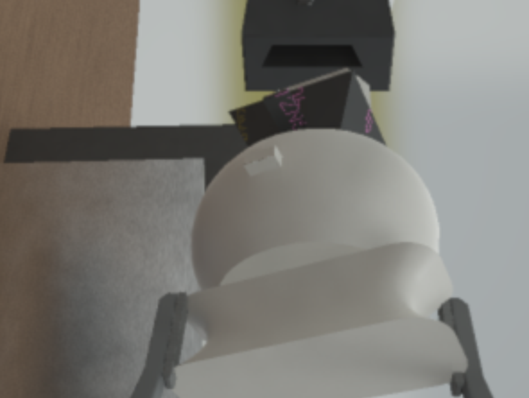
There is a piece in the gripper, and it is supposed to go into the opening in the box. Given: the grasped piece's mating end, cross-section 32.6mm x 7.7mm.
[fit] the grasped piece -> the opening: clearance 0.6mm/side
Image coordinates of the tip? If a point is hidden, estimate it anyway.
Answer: (313, 89)
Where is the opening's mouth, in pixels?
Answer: (311, 56)
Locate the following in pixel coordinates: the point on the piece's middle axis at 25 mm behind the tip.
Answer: (313, 143)
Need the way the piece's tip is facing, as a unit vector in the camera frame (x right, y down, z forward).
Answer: [0.05, -0.65, 0.76]
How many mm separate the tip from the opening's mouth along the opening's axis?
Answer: 24.8 mm
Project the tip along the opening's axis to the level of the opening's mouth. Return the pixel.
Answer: (313, 46)
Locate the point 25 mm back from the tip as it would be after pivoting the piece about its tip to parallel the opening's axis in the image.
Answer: (313, 142)
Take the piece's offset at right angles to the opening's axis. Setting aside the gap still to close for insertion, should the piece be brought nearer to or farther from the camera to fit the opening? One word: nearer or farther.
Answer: farther
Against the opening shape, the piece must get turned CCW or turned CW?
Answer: CW
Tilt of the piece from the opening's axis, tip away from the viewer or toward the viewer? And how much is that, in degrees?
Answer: 1 degree toward
